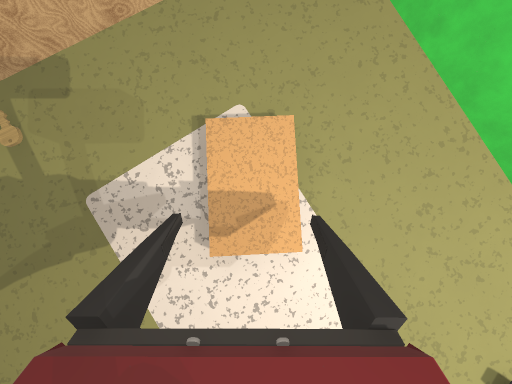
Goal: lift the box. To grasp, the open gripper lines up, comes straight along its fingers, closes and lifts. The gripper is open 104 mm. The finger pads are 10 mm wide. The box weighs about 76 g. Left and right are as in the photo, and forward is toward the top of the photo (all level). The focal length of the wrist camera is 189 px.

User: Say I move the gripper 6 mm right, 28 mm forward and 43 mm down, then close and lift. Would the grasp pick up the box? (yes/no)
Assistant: yes
